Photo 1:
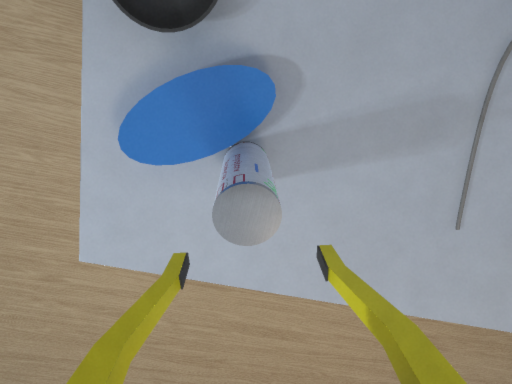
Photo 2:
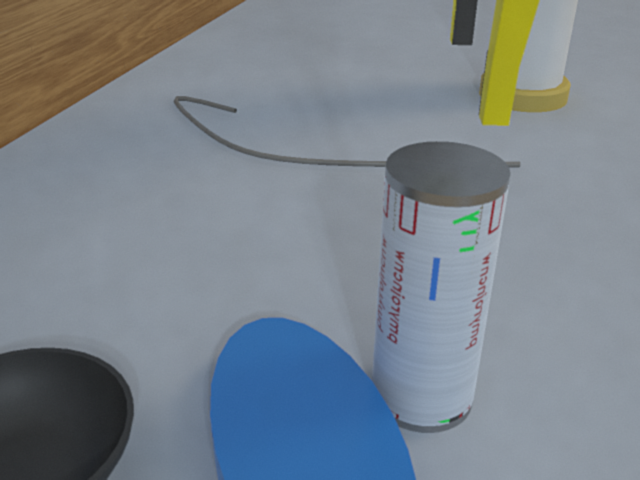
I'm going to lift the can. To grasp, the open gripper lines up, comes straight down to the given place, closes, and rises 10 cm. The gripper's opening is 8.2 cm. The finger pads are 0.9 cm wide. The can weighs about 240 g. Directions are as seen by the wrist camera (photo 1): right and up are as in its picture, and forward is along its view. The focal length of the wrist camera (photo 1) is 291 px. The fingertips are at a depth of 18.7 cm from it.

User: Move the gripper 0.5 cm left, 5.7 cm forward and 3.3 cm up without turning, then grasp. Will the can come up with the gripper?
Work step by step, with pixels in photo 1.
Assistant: Open fingertips: (198, 203) and (296, 198)
Their height above the table: 10.8 cm
Way in: clear.
The fingers overlap it by 2.6 cm from their tips.
Width at the pads: 5.2 cm
Once gripped, the pads press on it head-on.
Weight: about 240 g
Center of mass: (246, 184), 0.1 cm horizontally from the middle of where it's gripped
The pads can hold that.
Answer: Yes

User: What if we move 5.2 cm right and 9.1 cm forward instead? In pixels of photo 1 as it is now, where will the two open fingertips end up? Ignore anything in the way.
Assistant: (265, 236) and (351, 232)

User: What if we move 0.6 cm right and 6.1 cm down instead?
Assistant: (198, 354) and (325, 346)

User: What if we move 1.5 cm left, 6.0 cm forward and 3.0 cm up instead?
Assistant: (187, 206) and (284, 201)

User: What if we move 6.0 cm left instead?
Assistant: (94, 258) and (223, 251)

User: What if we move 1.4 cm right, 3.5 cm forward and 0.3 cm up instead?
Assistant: (218, 244) and (325, 238)

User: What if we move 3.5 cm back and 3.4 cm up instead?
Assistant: (173, 208) and (330, 200)

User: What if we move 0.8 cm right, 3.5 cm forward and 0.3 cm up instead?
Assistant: (209, 244) and (317, 238)

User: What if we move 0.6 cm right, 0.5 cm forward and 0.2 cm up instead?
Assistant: (199, 252) and (323, 246)
